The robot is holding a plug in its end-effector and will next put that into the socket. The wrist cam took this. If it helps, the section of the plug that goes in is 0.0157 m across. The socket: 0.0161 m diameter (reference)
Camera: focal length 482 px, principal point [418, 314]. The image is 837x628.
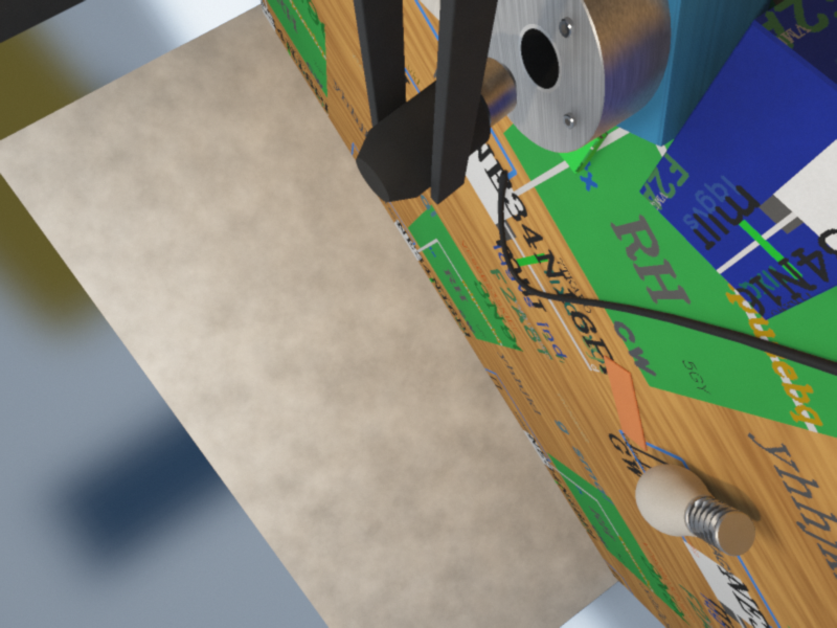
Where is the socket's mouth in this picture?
[539, 59]
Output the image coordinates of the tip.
[502, 80]
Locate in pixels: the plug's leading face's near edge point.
[512, 74]
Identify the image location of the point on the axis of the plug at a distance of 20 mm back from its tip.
[446, 123]
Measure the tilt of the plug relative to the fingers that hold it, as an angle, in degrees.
90
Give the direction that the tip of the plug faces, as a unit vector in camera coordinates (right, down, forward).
[0.76, -0.64, 0.15]
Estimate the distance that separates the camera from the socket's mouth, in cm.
15.2 cm
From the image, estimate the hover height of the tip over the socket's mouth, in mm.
12.3
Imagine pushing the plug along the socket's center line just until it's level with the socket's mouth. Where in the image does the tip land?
[539, 59]
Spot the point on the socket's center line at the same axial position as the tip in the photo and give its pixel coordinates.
[502, 81]
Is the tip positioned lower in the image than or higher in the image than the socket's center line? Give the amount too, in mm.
0.2 mm higher
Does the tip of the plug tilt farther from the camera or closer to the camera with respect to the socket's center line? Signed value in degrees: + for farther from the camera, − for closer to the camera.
4
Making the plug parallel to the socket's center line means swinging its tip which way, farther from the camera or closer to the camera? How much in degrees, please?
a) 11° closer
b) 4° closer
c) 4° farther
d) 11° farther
b
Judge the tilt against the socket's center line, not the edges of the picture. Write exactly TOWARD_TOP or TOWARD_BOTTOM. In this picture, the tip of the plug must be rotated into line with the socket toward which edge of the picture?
TOWARD_BOTTOM
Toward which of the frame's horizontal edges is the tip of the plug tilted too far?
Toward the top edge
